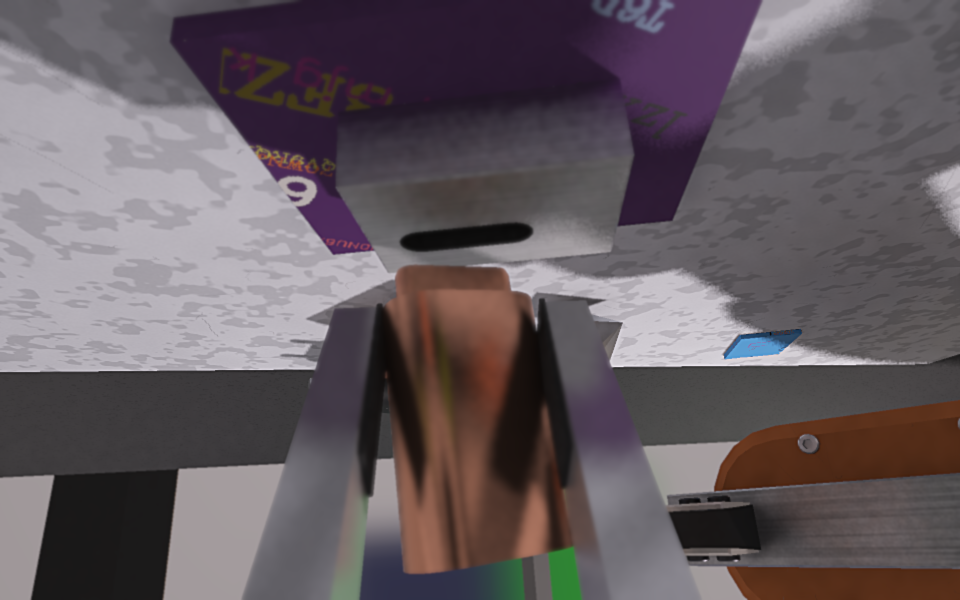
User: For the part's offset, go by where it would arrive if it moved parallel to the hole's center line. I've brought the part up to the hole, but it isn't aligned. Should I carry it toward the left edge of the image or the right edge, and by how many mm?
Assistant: The right edge, 2.8 mm
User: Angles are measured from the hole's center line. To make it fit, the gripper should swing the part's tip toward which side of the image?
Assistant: Right
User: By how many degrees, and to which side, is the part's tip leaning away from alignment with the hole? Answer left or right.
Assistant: 4 degrees, left
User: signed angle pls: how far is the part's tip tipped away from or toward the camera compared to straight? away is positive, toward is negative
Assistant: -3°
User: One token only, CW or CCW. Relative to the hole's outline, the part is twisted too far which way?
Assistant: CW
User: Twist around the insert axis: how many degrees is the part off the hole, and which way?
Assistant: 28°, clockwise
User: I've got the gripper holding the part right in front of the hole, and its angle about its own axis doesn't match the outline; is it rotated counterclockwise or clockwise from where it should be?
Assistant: It's rotated 28° clockwise from where it should be.
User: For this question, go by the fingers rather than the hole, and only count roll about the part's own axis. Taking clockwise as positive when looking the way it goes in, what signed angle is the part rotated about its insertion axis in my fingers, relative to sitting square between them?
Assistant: 22°
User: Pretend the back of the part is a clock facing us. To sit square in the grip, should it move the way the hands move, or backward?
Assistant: It should move backward, 22°.
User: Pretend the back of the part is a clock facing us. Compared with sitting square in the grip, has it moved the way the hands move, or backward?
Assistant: It has moved the way the hands move, 22°.
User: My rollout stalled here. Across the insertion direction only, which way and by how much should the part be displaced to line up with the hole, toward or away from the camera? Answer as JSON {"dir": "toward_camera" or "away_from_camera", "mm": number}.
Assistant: {"dir": "toward_camera", "mm": 1.1}
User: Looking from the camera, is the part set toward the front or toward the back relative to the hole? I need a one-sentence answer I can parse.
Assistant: It is set toward the back.
